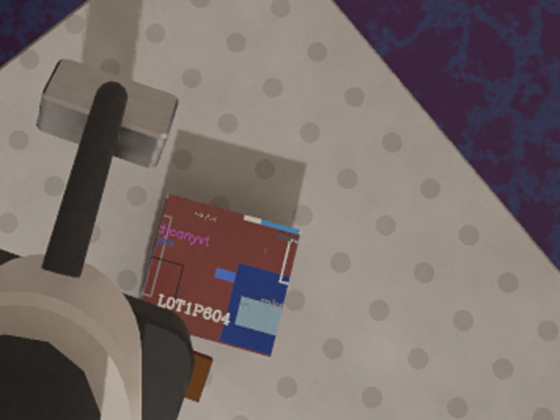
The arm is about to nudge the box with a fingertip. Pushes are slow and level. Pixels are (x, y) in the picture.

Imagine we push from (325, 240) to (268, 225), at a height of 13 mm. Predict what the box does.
It slides, and turns counterclockwise by about 20° (seen from above).
